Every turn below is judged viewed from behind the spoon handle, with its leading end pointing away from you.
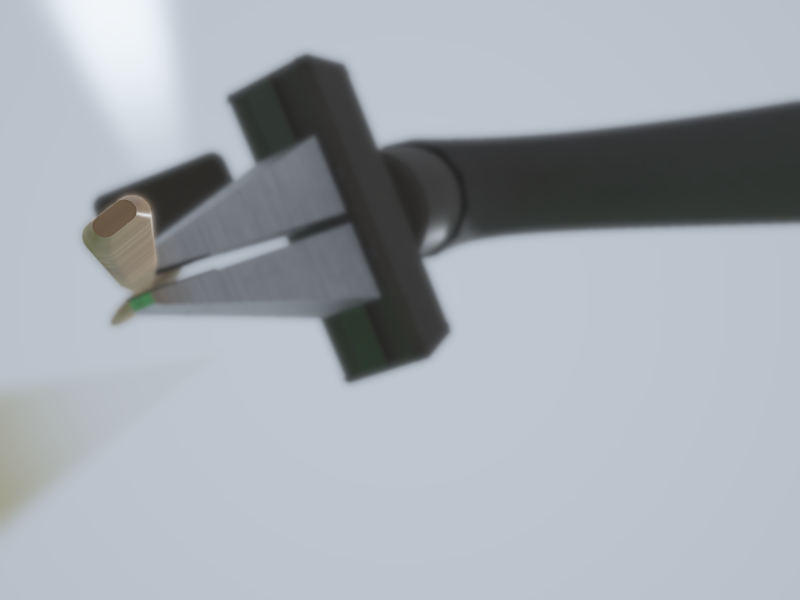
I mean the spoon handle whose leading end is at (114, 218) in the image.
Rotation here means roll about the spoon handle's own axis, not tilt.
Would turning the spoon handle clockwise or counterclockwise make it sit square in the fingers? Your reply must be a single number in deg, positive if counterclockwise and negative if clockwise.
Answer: 19
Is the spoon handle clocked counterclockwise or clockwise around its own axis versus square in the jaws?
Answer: clockwise
